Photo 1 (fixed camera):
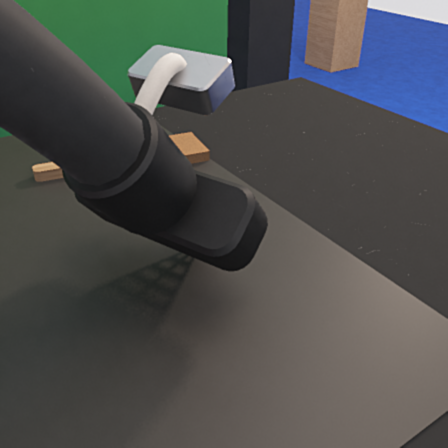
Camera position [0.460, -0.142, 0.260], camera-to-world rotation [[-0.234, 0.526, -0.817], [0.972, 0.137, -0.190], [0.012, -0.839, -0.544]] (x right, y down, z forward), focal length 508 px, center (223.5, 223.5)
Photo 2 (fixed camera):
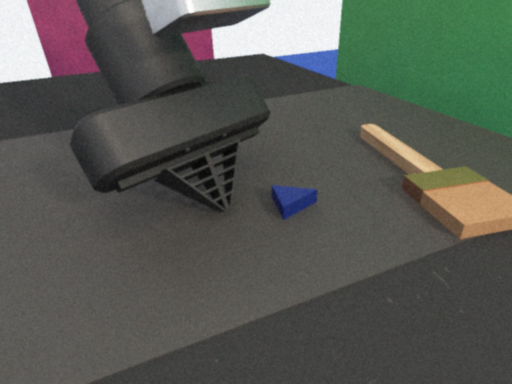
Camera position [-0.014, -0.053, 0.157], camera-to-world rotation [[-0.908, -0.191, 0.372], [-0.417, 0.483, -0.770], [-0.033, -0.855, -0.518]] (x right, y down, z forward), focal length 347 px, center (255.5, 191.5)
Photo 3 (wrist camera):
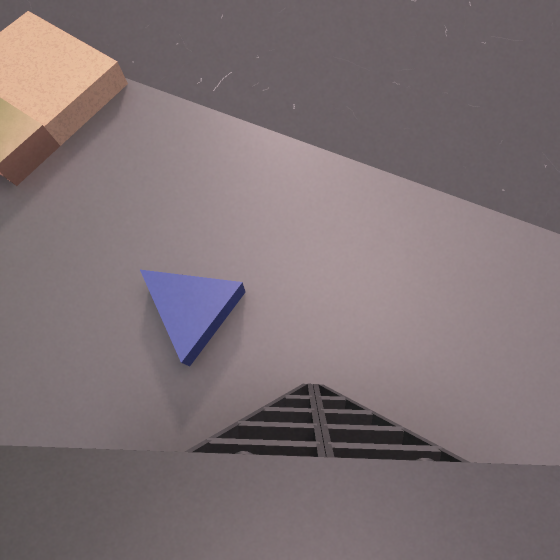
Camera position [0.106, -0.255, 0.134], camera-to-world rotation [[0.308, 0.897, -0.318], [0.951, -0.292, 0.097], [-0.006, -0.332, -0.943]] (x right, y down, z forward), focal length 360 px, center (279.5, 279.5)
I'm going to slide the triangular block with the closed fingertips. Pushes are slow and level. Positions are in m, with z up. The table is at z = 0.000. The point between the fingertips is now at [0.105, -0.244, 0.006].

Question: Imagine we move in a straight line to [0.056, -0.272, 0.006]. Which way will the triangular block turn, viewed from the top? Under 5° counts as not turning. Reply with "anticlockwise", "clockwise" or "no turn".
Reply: anticlockwise

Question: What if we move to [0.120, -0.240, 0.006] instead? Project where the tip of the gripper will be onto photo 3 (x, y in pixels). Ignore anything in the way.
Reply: [337, 433]

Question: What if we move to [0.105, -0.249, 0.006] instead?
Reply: [299, 396]

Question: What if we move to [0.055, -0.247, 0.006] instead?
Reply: [261, 264]

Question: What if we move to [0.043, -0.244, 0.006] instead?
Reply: [259, 234]

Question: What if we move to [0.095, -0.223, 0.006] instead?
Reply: [357, 344]
